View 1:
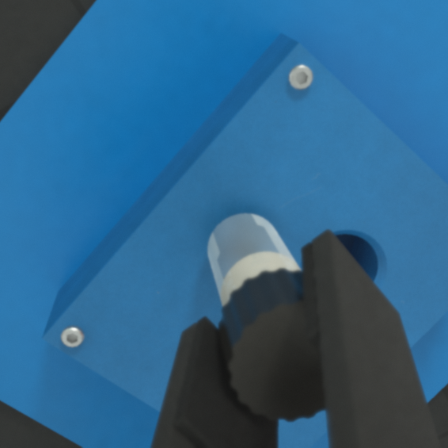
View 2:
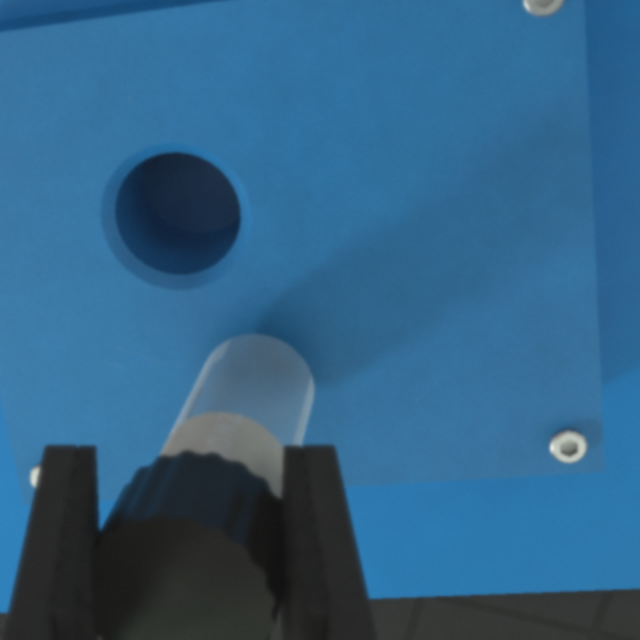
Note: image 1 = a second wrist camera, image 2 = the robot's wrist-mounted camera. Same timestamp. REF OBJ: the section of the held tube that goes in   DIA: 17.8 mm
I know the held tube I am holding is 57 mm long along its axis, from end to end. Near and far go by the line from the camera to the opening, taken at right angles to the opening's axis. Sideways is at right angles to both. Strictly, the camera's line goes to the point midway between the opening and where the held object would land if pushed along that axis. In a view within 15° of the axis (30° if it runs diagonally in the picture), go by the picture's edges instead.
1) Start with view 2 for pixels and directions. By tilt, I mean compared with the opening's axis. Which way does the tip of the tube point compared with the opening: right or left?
Right

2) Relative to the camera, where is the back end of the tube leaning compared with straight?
Away from the camera

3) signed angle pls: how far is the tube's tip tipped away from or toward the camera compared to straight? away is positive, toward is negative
-2°

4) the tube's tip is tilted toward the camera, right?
yes

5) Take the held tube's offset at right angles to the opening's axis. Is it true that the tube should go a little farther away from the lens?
No

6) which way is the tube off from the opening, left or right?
right

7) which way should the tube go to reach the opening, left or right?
left

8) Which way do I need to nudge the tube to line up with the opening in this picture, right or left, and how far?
Left, 21 mm
